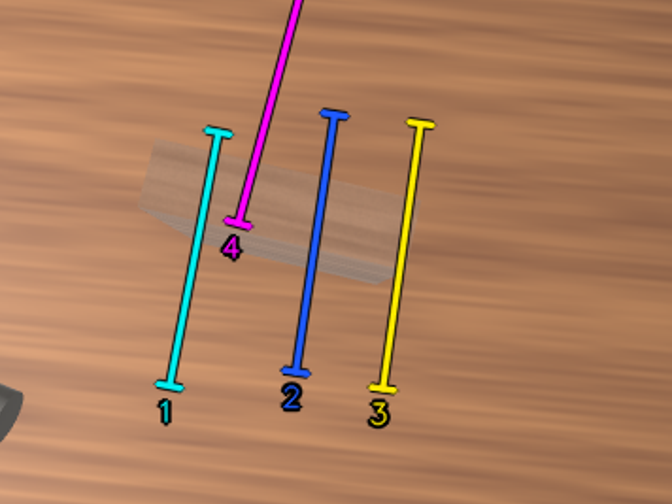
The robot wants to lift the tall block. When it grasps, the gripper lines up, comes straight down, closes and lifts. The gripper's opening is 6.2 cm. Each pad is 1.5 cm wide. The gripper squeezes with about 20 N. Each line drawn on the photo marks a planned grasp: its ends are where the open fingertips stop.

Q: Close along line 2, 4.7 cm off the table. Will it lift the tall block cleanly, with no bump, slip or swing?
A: Yes
